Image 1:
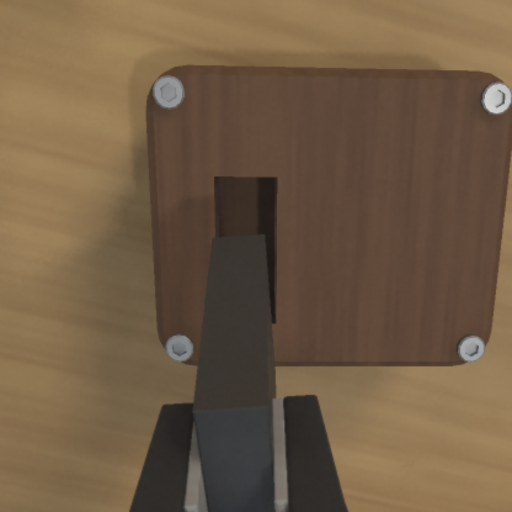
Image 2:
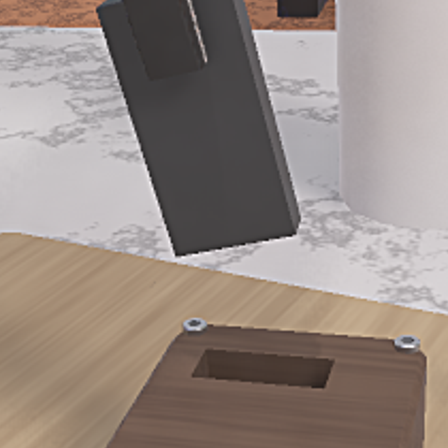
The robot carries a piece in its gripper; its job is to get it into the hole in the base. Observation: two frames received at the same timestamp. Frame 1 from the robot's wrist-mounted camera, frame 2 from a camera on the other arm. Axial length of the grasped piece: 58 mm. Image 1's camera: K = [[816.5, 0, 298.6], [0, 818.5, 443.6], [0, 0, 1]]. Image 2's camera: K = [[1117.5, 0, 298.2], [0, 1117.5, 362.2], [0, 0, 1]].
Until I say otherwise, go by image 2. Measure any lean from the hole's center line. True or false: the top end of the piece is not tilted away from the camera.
False

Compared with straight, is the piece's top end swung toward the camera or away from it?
The top end is swung away from the camera.

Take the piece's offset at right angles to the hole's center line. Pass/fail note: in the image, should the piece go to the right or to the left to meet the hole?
To the right

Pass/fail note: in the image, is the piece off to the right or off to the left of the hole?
Off to the left

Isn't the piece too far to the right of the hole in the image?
No

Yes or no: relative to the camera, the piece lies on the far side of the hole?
Yes

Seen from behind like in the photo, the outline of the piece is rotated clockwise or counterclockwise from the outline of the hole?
counterclockwise

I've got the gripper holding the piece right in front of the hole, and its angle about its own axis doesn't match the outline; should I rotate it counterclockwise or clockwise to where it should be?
Rotate it 4° clockwise.

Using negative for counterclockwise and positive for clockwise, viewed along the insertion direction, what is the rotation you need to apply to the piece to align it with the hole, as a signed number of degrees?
+4°

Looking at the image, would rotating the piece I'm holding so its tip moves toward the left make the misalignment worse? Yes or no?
No
